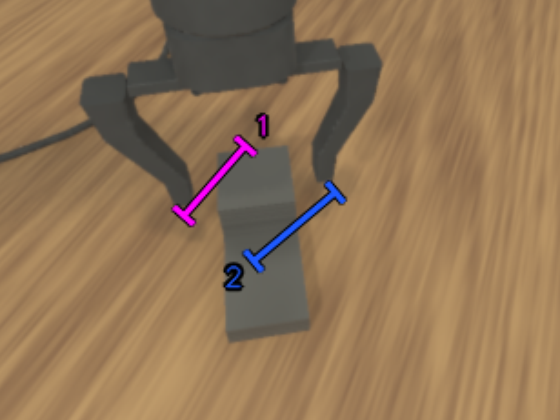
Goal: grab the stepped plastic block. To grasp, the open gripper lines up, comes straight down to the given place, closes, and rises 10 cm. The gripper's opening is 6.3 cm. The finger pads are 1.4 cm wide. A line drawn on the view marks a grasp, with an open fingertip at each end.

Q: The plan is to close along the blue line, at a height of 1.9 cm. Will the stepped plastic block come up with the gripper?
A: No
